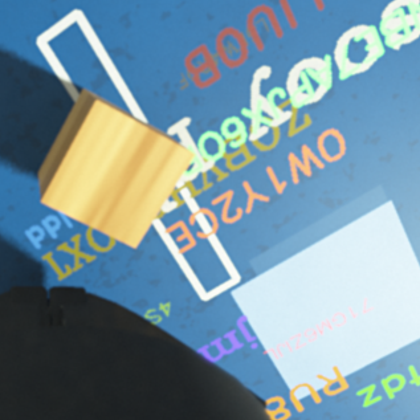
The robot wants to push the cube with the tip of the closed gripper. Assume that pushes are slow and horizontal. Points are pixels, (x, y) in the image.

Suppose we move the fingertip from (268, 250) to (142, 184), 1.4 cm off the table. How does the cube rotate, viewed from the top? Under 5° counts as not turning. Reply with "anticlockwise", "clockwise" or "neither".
neither
